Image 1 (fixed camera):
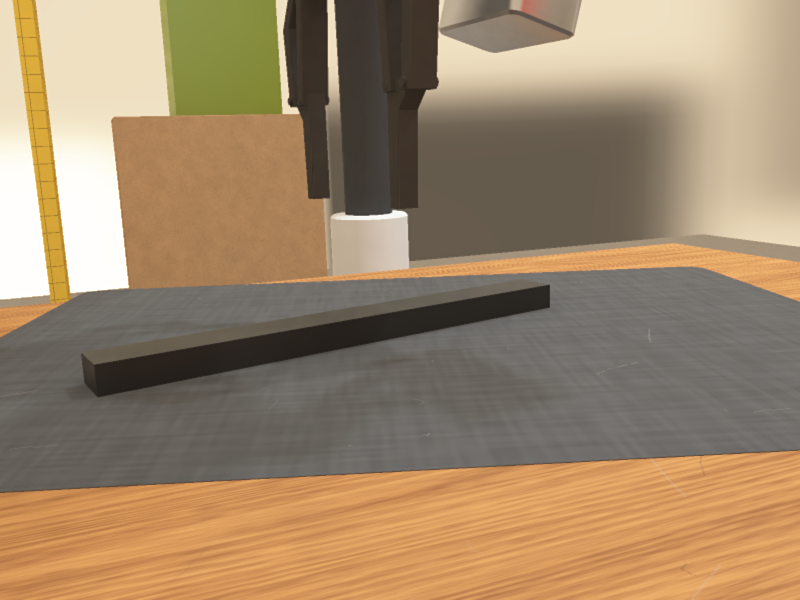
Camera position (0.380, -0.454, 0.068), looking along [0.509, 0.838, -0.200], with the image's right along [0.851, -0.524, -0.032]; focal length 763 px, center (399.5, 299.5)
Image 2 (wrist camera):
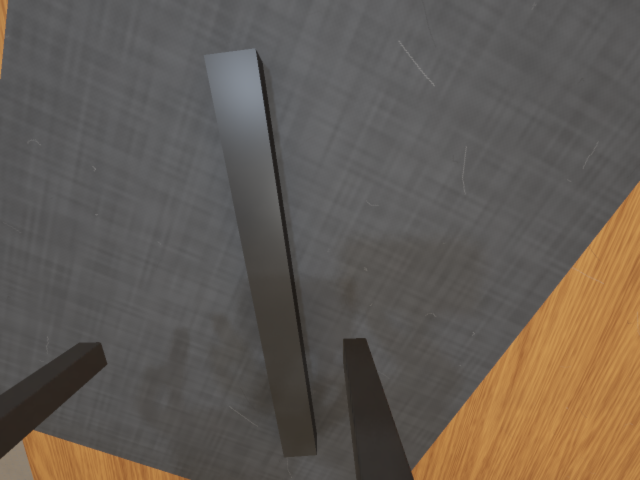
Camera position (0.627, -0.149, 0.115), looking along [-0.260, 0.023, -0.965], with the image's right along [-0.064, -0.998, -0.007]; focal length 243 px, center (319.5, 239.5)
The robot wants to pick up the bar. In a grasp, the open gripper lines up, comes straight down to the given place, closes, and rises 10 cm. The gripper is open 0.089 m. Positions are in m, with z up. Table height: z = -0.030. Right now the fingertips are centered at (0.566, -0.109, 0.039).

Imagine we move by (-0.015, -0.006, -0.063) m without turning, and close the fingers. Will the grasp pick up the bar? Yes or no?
Yes

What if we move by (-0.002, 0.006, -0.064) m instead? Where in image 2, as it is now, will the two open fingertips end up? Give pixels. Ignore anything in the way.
(184, 284) and (325, 282)

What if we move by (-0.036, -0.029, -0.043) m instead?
(235, 351) and (388, 349)

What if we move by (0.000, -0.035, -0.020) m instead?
(218, 318) and (418, 315)

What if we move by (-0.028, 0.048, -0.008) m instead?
(33, 399) and (234, 396)

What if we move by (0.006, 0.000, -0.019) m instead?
(137, 312) and (338, 308)

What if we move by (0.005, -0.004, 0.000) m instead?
(112, 342) and (354, 339)
